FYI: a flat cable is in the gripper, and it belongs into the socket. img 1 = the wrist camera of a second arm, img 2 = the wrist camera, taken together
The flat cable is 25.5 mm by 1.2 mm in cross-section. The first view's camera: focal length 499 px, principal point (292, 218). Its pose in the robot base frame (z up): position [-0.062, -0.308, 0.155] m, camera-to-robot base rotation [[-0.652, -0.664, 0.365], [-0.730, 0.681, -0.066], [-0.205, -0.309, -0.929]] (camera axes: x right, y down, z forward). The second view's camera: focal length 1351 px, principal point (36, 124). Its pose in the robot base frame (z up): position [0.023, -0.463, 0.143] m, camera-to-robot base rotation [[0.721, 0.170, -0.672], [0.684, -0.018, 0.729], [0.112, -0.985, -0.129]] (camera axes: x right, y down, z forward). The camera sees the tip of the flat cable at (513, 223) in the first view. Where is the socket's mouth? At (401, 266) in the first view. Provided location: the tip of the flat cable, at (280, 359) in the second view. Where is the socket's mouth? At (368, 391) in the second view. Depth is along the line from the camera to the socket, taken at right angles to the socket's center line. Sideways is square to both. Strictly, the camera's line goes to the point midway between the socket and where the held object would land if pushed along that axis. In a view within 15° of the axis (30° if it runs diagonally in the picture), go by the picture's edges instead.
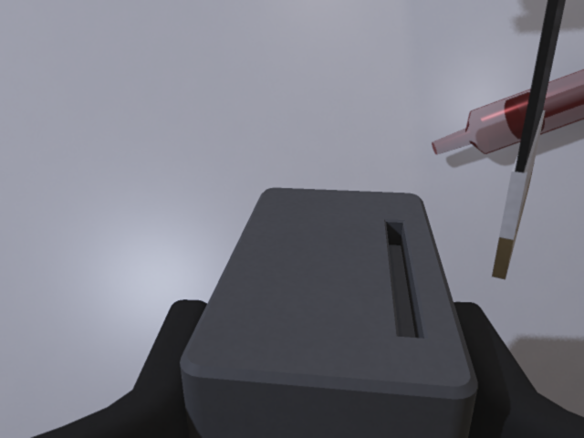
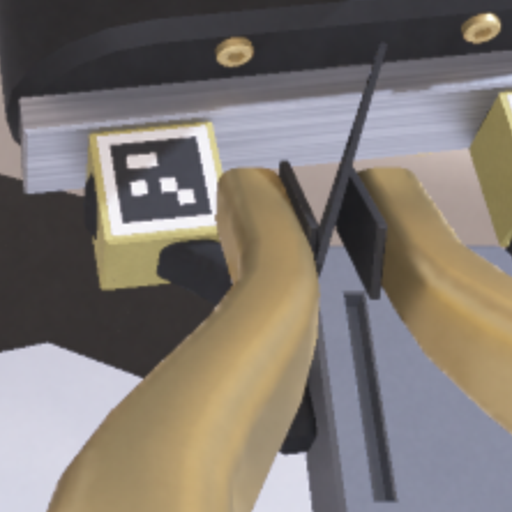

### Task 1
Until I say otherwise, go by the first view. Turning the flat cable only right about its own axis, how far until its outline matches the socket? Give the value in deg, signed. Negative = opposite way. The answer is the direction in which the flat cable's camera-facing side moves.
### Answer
21
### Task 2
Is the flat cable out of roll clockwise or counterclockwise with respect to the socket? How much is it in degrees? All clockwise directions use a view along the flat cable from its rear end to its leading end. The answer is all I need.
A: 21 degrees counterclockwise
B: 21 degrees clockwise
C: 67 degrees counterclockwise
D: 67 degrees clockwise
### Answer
B
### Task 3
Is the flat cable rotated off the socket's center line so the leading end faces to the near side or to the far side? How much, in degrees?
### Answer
0 degrees
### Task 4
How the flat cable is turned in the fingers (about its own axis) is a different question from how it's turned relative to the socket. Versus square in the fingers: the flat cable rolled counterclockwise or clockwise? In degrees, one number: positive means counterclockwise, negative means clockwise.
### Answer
-21
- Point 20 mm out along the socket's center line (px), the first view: (418, 98)
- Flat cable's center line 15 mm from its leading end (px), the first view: (541, 84)
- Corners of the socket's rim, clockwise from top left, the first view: (386, 219), (403, 220), (424, 336), (399, 334)
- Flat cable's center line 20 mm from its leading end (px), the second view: (308, 277)
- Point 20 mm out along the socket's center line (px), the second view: (405, 316)
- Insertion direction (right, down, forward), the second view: [0.00, 0.57, 0.82]
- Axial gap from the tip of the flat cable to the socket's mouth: 6.7 mm
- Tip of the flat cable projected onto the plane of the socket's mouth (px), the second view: (272, 383)
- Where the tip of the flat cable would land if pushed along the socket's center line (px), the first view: (503, 276)
